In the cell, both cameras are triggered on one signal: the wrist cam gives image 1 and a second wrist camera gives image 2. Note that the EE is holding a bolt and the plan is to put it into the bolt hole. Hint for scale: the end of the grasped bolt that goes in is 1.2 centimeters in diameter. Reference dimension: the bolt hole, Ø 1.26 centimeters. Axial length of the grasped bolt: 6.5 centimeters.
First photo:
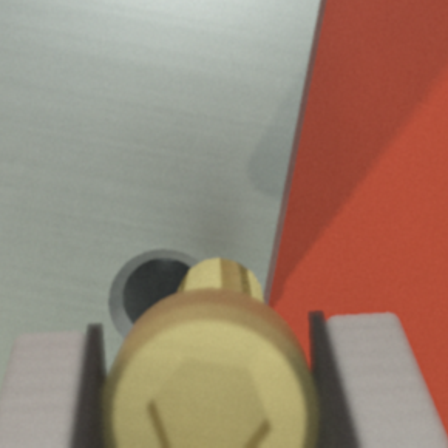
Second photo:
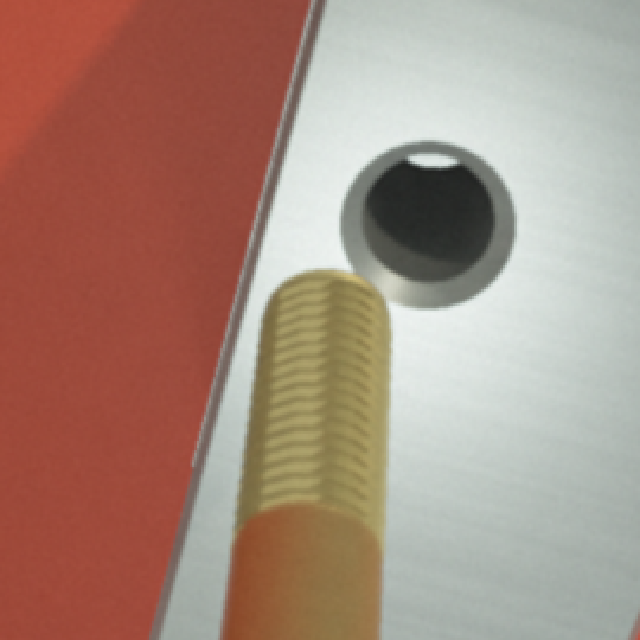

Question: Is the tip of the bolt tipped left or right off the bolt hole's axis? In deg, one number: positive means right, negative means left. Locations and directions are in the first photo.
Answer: +2

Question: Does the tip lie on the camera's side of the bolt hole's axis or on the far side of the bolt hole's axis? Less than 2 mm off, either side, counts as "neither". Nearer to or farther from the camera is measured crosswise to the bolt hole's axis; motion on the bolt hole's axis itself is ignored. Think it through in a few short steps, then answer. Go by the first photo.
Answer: The first photo: tip at (220, 300), bolt hole at (163, 302)
The second photo: tip at (327, 320), bolt hole at (427, 227)
Let g be the gap along the axis, d the offset away from the first photo's camera, and s the offset to the right in the first photo
s ≈ 8.1 mm
In the first photo it looks -0.8 mm out along the axis: 0.35 g + 0.93 d - 0.06 s = -0.8
In the second photo it looks 8.7 mm out along the axis: 0.34 g - 0.94 d - 0.04 s = 8.7
Solving: g = 12.5 mm, d = -5.1 mm
So: camera's side

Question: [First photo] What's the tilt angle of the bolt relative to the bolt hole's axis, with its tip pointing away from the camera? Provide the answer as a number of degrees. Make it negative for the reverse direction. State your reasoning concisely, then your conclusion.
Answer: If it were straight, the bolt would be seen about 20° from end-on
It's seen about 9° from end-on
Its tail end leans 20 - 9 = 11° towards the camera, so its tip points away from the camera
So: +11
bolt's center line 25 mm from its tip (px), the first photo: (216, 332)
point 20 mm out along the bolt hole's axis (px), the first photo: (160, 356)
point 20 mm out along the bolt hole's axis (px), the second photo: (421, 308)
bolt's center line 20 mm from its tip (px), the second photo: (315, 461)
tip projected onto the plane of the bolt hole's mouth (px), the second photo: (336, 269)
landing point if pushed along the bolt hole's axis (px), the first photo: (217, 269)
